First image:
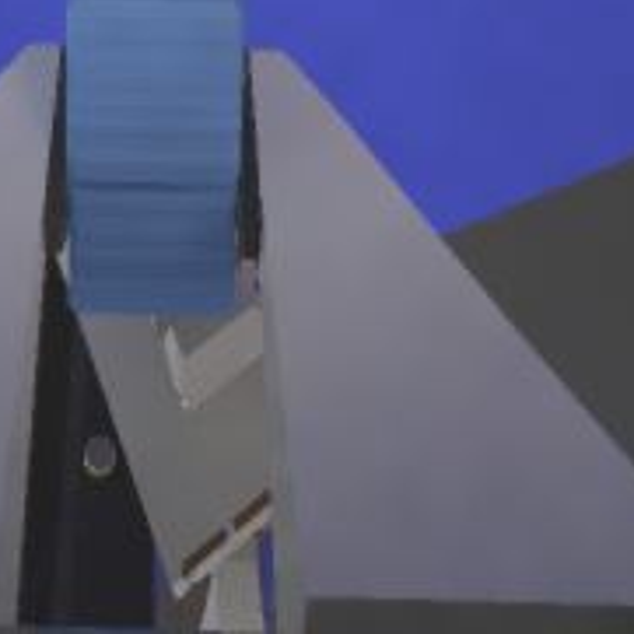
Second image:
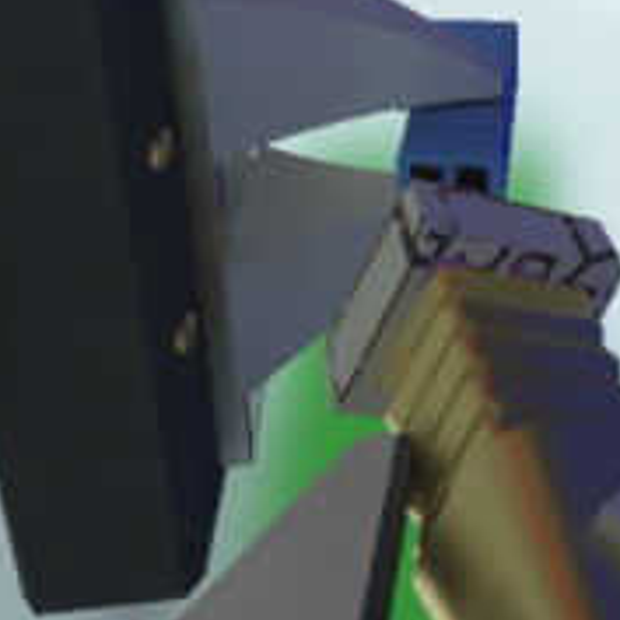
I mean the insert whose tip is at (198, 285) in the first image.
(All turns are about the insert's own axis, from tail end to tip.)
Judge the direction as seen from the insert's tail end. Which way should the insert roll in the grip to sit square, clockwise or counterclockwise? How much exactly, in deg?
27° counterclockwise

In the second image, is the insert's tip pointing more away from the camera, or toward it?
Away

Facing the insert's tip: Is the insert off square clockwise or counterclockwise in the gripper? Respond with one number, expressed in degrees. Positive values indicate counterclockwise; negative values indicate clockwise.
27

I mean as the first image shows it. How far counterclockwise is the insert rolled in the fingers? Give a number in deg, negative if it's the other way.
27

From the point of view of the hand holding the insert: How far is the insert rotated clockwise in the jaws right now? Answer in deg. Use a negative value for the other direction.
27
